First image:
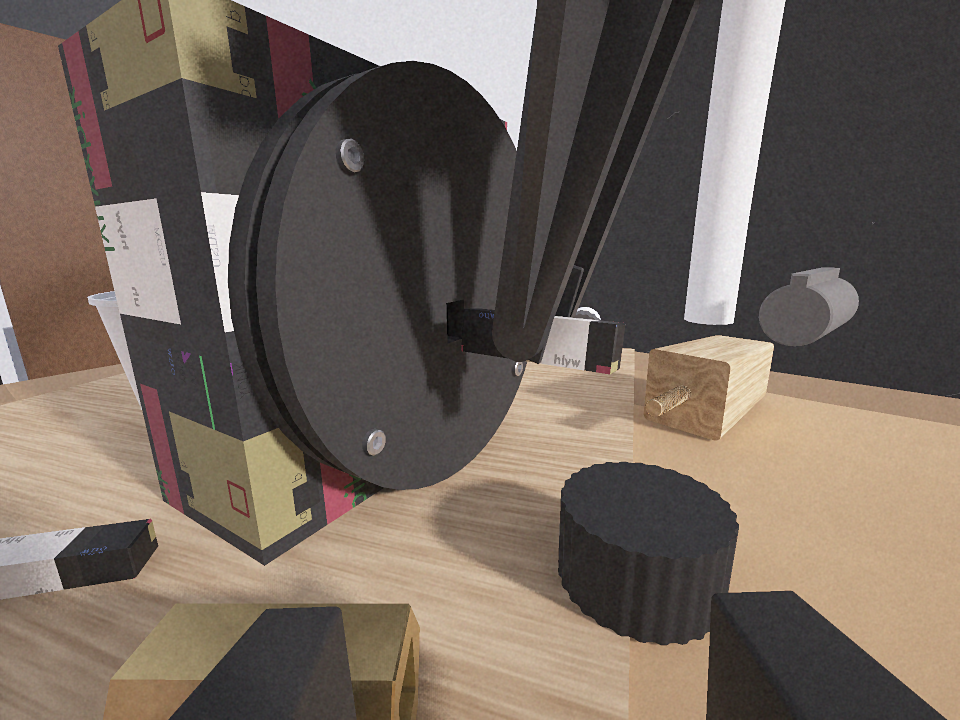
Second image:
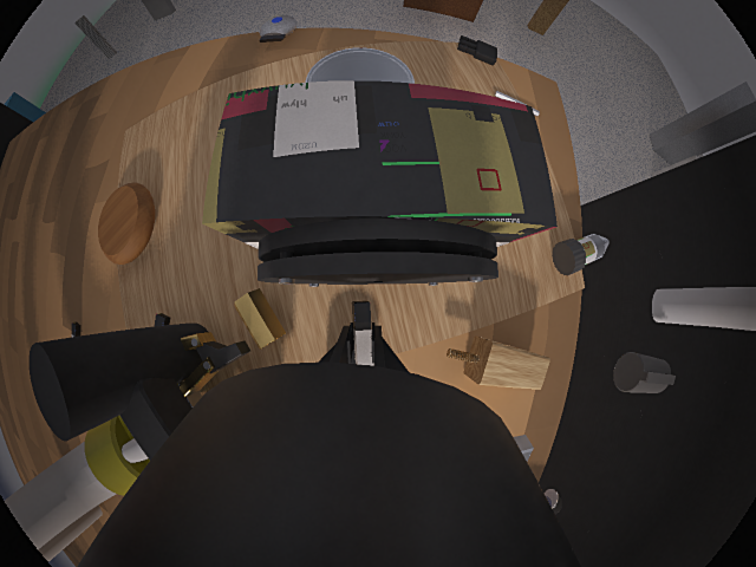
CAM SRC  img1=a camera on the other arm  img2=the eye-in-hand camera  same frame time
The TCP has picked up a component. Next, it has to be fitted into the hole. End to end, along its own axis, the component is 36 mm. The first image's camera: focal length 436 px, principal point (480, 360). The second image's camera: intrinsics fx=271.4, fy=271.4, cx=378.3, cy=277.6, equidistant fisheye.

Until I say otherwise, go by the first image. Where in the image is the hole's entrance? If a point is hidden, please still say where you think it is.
(455, 321)
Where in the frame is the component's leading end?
(469, 329)
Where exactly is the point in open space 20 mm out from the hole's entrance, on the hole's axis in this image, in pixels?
(521, 328)
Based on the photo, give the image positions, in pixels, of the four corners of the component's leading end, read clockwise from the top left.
(463, 308), (478, 308), (476, 348), (460, 351)
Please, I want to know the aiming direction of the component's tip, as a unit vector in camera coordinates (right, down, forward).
[-0.87, -0.14, 0.48]
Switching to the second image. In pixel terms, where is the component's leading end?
(360, 301)
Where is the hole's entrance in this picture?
(375, 281)
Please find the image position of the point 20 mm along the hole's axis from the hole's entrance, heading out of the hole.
(375, 323)
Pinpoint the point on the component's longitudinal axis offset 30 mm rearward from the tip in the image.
(364, 362)
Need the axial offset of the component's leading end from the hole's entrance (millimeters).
9 mm
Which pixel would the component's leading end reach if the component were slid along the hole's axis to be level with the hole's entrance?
(360, 281)
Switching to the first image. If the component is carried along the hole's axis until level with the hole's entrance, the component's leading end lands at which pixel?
(439, 325)
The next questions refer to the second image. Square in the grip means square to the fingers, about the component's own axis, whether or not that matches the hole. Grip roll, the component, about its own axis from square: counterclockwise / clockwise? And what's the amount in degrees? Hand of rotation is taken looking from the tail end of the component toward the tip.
clockwise, 11°
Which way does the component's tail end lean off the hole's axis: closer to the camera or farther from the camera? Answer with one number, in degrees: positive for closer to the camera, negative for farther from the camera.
-1
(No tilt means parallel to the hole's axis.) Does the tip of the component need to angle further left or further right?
Further right
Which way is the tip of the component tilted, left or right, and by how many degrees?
Left, 2 degrees
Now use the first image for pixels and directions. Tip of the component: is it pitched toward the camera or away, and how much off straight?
Toward, 3°
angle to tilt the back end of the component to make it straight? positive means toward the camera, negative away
+3°
